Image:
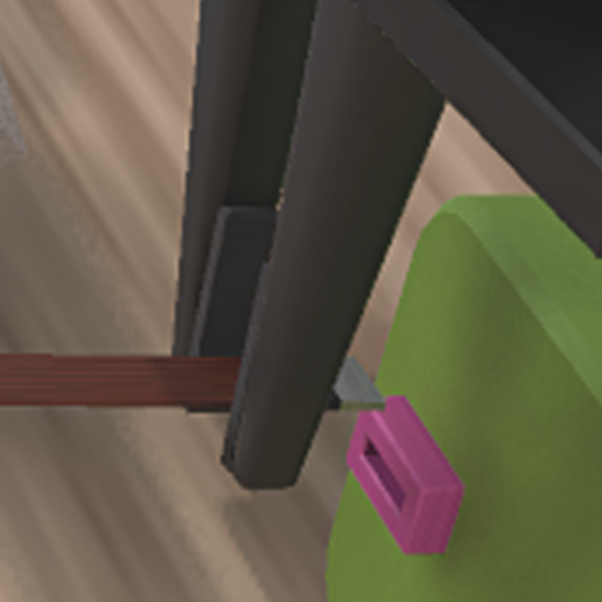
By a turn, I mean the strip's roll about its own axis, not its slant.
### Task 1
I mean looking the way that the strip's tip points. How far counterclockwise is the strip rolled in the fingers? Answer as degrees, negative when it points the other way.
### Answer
0
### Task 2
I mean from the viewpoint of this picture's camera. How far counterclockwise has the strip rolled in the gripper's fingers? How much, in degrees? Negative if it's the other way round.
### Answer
0
